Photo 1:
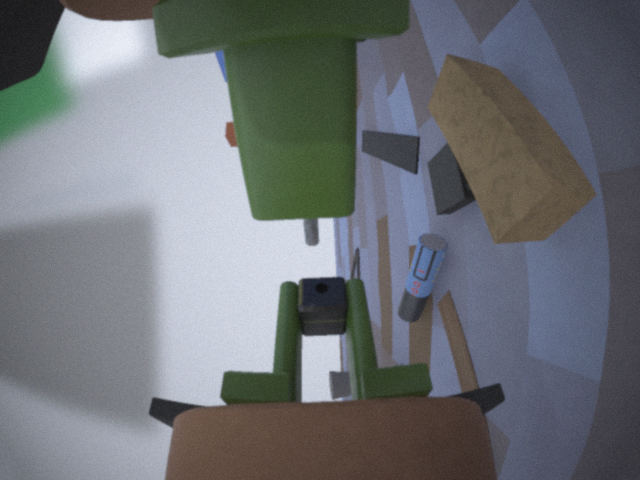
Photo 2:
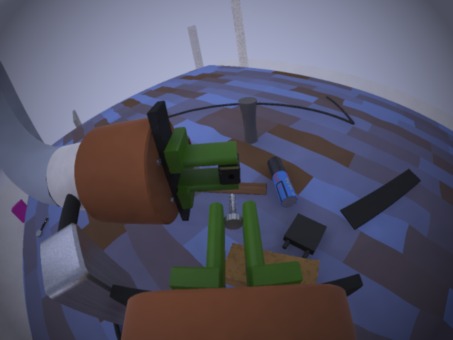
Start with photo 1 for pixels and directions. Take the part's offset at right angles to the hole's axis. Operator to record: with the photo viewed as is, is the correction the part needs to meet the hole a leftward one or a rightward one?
Rightward
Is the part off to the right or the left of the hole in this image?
The left
